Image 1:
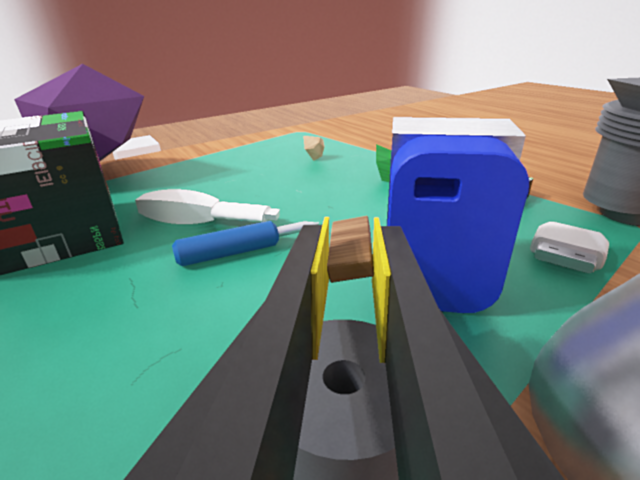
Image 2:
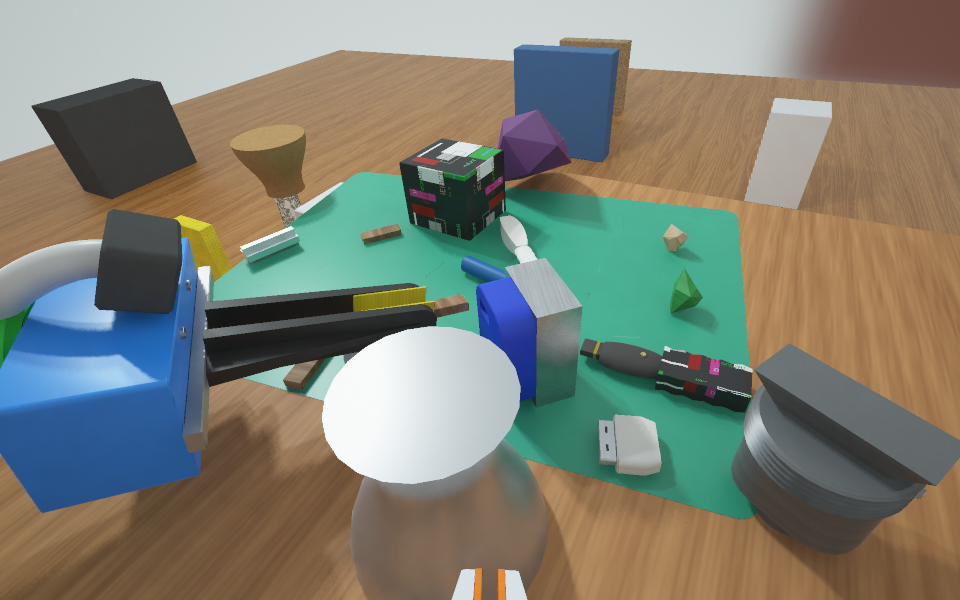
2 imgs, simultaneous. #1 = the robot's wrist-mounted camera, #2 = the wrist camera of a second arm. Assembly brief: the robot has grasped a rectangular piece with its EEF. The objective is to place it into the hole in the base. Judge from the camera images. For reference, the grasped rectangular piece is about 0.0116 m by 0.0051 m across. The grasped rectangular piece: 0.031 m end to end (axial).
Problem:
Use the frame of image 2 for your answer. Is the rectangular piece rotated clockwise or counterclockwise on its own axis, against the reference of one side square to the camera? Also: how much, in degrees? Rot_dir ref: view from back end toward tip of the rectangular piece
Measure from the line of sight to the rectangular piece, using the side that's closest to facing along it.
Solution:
Clockwise, 27°
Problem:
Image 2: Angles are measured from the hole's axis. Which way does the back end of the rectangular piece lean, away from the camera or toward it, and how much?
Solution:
Toward the camera, 8 degrees.
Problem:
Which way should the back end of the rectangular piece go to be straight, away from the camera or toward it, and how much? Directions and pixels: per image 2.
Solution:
Away from the camera, 8 degrees.
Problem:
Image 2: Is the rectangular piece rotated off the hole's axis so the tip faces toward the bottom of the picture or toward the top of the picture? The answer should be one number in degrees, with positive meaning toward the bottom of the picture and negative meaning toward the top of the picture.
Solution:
1
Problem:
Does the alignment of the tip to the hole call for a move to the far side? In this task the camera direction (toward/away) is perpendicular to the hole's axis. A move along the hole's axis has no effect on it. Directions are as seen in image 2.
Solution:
No
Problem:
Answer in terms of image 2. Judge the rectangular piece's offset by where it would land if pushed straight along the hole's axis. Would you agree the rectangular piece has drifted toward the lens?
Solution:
No
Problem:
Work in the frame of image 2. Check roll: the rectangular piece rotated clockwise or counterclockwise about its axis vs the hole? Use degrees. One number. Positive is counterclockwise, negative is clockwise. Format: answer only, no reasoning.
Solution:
12
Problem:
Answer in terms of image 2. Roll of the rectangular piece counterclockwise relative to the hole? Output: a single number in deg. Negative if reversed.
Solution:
12
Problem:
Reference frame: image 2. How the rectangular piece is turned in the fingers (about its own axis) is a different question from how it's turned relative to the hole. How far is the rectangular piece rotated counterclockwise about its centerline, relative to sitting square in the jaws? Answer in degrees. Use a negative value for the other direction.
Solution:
12
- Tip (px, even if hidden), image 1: (351, 225)
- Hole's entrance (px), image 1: (436, 189)
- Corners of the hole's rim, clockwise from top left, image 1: (415, 178), (461, 179), (457, 200), (413, 198)
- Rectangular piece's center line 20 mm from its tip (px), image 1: (350, 252)
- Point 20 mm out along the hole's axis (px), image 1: (442, 219)
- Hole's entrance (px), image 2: (484, 311)
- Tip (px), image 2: (465, 302)
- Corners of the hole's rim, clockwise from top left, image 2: (479, 298), (488, 314), (488, 325), (480, 308)
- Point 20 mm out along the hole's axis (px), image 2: (444, 321)
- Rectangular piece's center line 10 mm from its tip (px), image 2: (447, 306)
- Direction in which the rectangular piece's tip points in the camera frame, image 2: [0.92, -0.20, 0.34]
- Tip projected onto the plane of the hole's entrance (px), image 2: (471, 300)
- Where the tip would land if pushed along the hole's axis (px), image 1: (352, 220)
